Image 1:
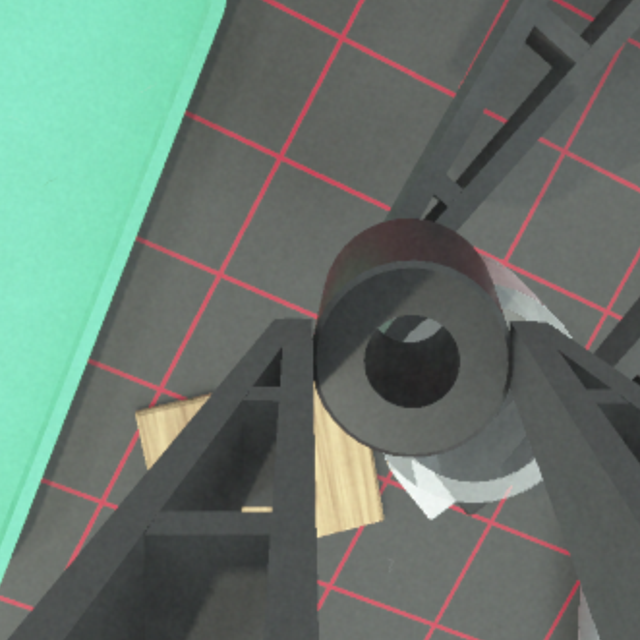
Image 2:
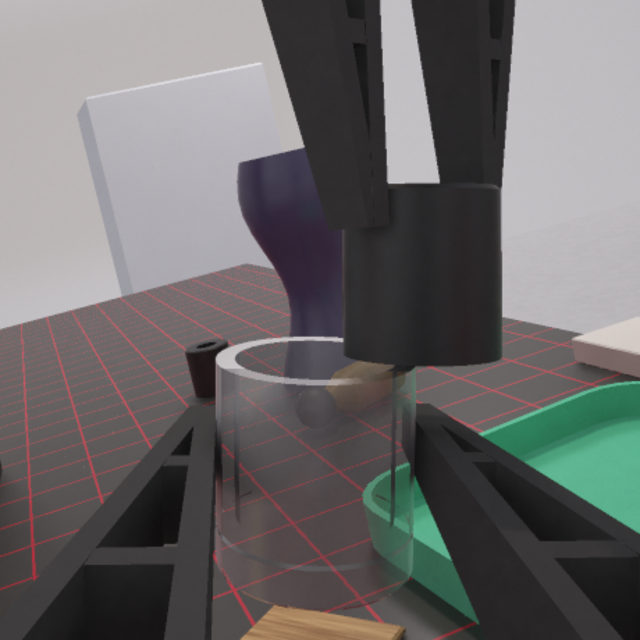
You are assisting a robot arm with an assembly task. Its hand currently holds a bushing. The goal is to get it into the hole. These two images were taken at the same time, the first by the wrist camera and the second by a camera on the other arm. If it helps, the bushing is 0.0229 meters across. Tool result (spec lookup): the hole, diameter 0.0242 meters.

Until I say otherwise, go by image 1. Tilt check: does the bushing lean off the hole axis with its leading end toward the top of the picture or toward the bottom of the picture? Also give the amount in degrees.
4° up
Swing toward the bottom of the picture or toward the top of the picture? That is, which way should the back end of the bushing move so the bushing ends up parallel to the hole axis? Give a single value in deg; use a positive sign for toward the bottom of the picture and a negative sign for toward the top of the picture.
-4
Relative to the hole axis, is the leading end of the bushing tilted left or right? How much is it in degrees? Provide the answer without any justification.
4° right
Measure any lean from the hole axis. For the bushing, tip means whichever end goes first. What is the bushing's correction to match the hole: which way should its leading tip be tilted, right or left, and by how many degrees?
Left, 4 degrees
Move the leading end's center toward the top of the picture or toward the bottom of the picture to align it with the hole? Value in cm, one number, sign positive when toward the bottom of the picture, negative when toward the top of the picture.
1.3
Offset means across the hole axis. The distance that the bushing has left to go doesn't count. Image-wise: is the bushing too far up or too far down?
Too far up
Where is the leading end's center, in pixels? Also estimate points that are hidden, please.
(408, 302)
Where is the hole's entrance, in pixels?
(475, 393)
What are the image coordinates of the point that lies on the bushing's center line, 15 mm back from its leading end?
(410, 336)
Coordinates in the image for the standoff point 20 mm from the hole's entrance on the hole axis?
(498, 440)
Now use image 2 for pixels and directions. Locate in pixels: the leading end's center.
(421, 354)
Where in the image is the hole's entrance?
(315, 358)
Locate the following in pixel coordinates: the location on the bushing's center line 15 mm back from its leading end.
(420, 252)
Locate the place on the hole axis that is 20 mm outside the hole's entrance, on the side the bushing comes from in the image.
(316, 225)
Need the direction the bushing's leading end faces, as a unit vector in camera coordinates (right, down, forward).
[0.01, 1.00, 0.00]
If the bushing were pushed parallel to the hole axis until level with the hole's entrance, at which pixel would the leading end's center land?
(421, 362)
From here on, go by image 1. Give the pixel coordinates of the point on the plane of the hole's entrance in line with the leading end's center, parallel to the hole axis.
(407, 300)
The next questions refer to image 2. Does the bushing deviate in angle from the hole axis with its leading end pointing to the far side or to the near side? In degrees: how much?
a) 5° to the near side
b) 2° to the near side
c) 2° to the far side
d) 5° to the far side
a
